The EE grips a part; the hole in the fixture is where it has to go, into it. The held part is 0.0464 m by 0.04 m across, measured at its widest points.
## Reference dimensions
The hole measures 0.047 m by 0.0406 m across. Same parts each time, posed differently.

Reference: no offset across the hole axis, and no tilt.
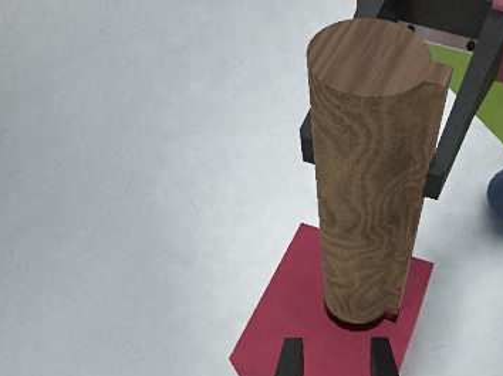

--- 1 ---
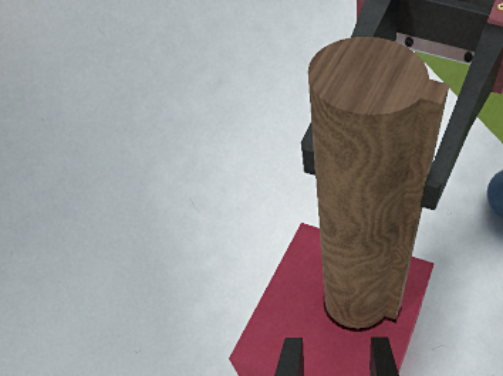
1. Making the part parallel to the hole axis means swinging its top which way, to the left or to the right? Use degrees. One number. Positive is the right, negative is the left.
0
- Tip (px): [357, 299]
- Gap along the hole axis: 2.4 mm

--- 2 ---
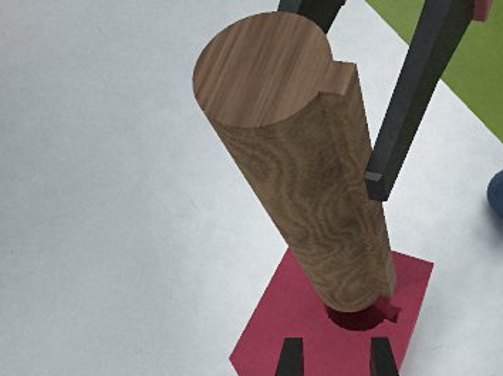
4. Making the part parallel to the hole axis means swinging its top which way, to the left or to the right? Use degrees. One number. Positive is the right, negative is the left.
10
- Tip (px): [350, 279]
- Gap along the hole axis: 21.8 mm

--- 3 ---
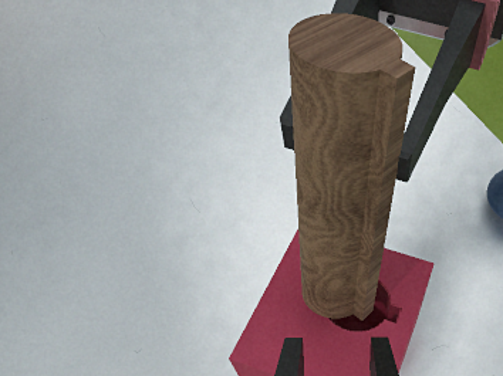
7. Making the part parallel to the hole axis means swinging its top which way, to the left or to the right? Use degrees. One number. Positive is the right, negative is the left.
-3
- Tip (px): [334, 291]
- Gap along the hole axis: 2.2 mm

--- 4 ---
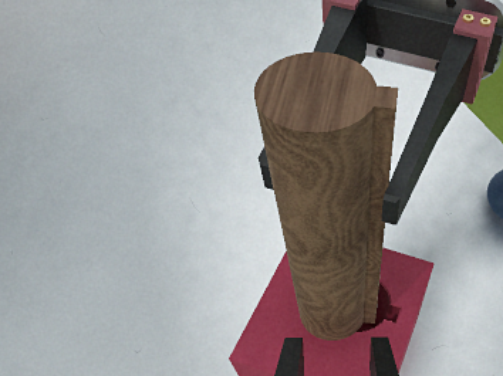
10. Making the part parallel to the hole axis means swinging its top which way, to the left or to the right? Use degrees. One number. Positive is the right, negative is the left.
1
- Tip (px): [332, 311]
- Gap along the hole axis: 0.8 mm

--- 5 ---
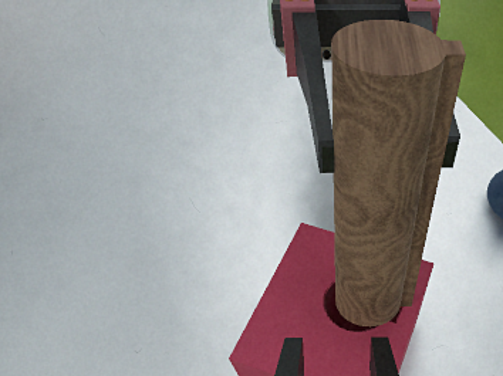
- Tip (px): [368, 300]
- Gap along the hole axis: 2.6 mm

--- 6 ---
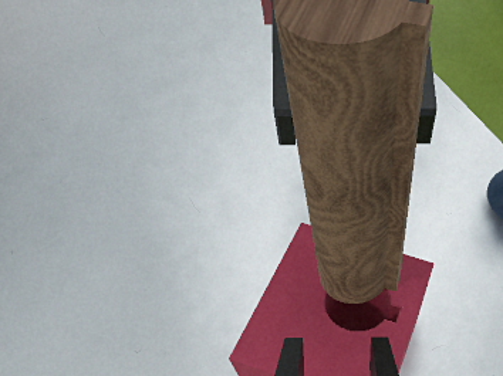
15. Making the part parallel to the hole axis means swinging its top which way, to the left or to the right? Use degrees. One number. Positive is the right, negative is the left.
2
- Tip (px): [353, 273]
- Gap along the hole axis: 21.7 mm

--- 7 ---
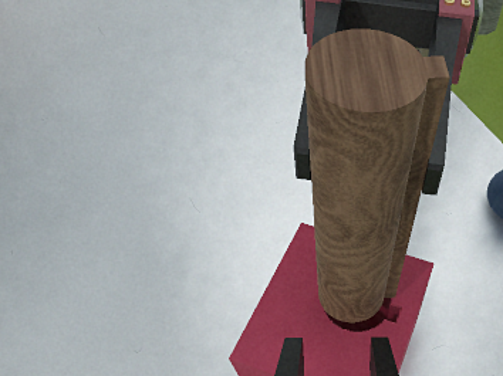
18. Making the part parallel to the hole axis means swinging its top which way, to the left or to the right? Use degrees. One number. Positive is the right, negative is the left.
-1
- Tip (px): [351, 293]
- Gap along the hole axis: 5.5 mm
